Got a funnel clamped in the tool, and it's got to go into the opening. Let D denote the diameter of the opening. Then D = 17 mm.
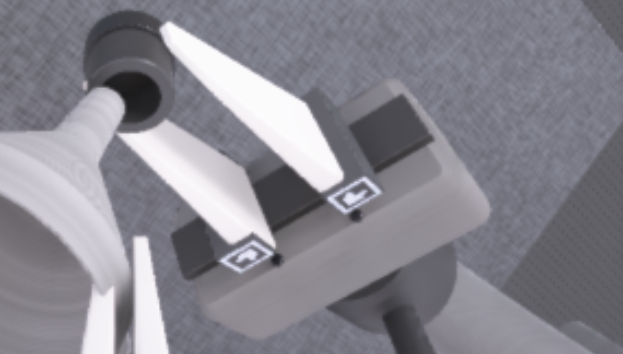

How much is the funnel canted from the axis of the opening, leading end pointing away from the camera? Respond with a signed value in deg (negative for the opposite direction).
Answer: -1.3
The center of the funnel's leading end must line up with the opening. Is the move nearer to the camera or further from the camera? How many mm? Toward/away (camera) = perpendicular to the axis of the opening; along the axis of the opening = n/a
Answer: 0.5 mm nearer
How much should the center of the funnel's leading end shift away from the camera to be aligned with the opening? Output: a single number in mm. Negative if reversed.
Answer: -0.5
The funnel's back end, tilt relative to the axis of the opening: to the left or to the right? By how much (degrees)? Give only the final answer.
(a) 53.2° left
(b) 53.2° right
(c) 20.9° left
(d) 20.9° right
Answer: c
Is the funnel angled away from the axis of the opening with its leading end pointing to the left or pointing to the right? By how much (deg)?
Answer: 20.9° right
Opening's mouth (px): [130, 97]
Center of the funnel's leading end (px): [105, 105]
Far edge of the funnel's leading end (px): [105, 121]
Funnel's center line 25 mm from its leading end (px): [66, 160]
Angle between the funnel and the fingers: 21.0°
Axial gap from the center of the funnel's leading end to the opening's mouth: 3.0 mm
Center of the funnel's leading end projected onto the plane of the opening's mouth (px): [105, 99]
